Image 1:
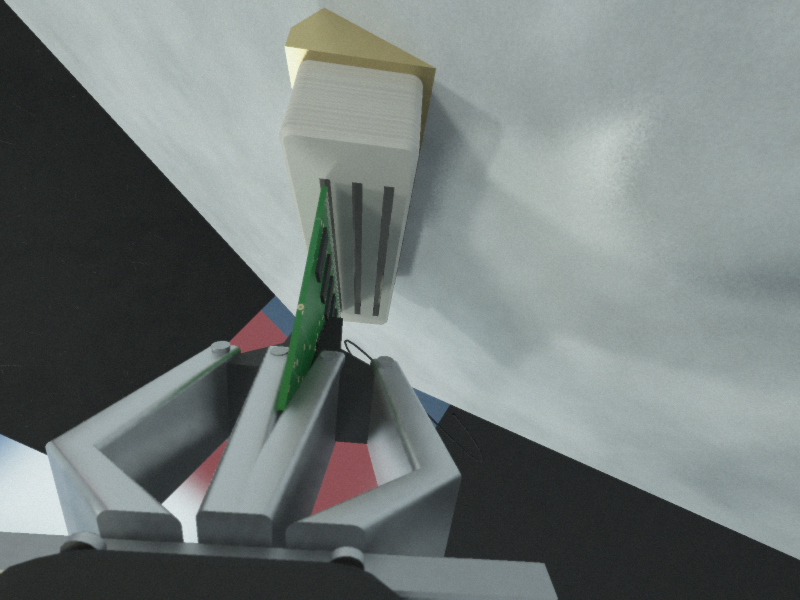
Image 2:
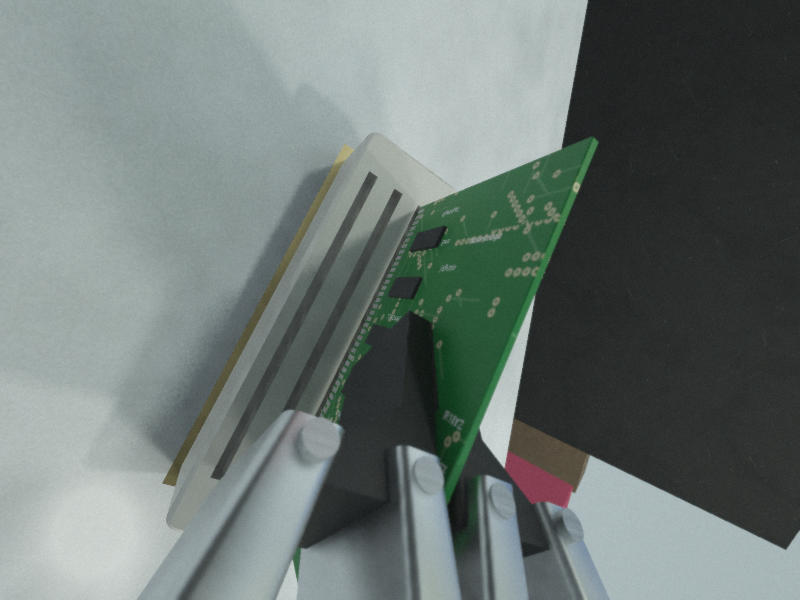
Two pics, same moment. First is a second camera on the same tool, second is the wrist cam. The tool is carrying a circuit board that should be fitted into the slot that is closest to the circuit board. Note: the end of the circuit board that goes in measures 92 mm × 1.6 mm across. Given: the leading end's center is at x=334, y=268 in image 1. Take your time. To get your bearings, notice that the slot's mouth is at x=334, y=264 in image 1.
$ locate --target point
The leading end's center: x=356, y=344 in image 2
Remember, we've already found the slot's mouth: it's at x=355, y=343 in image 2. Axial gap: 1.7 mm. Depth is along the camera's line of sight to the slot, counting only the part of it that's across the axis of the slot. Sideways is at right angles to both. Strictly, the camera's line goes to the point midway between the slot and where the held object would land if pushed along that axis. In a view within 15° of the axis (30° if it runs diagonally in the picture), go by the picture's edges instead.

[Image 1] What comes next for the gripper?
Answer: It's lined up and straight, so guide it straight in.
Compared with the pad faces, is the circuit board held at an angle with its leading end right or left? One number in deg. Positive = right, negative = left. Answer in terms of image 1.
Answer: 0
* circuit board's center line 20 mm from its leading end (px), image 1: x=326, y=316
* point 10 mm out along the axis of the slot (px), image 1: x=330, y=287
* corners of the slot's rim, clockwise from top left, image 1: x=319, y=180, x=330, y=181, x=342, y=312, x=336, y=311
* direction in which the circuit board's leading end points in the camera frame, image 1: [0.06, -0.90, 0.43]
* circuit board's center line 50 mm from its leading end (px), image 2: x=445, y=388
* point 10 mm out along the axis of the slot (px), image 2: x=366, y=348
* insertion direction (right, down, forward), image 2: [-0.40, -0.05, 0.91]
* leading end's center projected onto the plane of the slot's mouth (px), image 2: x=355, y=343
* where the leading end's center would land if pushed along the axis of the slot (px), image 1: x=334, y=264
